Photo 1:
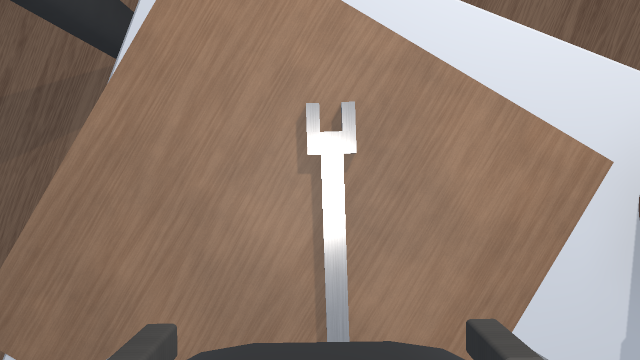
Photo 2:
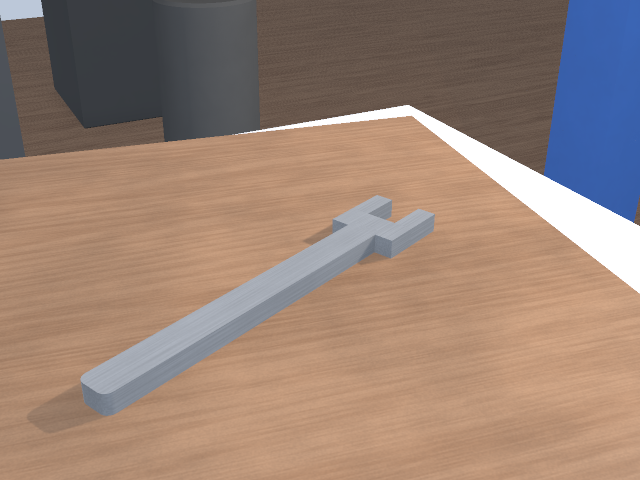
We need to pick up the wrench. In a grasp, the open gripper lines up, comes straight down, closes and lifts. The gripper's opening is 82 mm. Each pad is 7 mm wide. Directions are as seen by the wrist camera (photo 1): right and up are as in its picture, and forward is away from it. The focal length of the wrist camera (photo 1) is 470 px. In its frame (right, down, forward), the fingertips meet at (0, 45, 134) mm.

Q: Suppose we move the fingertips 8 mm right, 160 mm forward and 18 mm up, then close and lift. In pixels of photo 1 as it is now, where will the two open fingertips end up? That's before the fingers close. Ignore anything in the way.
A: (268, 224) and (399, 222)

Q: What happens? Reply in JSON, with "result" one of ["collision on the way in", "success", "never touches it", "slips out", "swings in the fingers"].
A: {"result": "success"}
